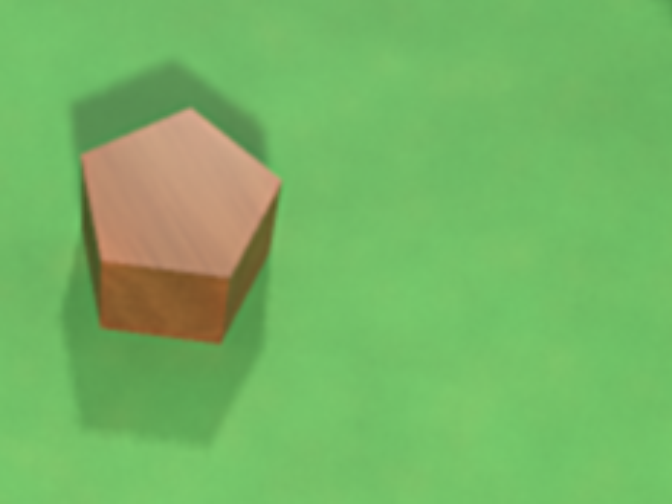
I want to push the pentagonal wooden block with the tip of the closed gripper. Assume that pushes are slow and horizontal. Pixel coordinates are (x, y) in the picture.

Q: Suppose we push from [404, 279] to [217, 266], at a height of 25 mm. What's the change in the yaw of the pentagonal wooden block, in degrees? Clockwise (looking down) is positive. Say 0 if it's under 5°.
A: 18
